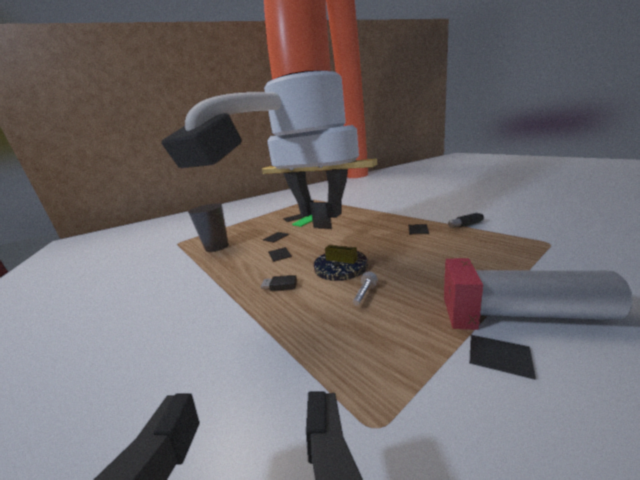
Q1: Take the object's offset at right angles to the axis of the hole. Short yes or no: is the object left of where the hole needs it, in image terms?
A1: Yes
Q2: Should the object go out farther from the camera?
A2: No
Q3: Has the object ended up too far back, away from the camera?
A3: Yes
